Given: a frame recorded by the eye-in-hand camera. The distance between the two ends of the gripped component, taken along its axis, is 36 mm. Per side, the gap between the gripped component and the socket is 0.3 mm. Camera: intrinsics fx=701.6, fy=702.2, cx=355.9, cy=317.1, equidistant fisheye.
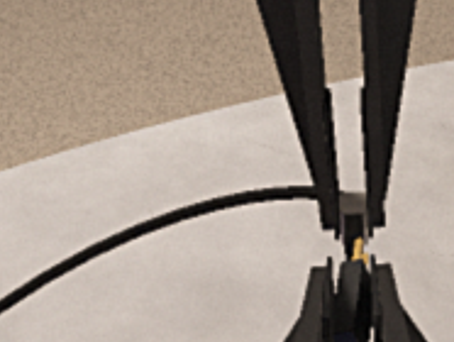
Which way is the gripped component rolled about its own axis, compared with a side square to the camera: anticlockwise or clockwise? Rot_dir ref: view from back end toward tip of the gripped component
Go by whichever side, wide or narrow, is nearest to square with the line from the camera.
Anticlockwise

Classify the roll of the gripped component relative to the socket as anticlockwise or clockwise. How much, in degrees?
Can't tell exactly from this view: somewhere between 3.0° anticlockwise and 33.0° anticlockwise. I'd look again from closer, or from another side.

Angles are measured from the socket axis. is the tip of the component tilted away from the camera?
no

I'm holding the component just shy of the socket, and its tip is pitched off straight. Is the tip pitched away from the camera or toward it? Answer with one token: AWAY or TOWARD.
TOWARD

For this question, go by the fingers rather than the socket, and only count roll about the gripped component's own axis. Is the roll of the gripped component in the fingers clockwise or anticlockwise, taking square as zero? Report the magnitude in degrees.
Can't tell exactly from this view: somewhere between 13.0° anticlockwise and 42.0° anticlockwise. I'd look again from closer, or from another side.

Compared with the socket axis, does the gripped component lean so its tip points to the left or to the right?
Right

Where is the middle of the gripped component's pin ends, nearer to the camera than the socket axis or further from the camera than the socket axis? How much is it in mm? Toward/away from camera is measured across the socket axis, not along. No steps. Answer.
Nearer, 4 mm

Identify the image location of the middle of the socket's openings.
(353, 250)

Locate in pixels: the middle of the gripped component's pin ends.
(362, 247)

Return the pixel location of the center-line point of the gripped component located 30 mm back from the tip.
(350, 330)

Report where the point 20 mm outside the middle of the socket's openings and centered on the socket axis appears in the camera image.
(353, 292)

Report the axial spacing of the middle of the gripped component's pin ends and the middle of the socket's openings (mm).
5 mm

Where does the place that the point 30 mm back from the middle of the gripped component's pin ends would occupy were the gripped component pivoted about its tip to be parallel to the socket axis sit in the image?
(362, 316)

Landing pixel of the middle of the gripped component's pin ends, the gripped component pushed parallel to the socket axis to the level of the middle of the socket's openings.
(362, 237)
